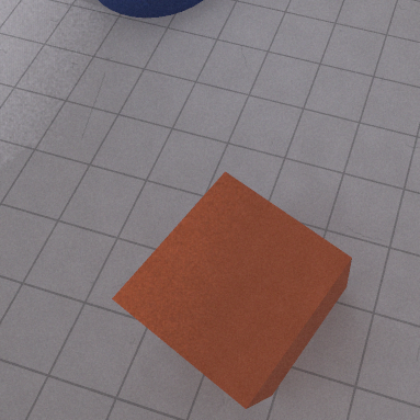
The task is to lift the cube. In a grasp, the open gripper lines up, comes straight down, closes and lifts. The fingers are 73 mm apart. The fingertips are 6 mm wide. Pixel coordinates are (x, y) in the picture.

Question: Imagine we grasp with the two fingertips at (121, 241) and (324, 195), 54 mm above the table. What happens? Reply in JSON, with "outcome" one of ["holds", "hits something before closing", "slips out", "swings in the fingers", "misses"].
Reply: {"outcome": "slips out"}
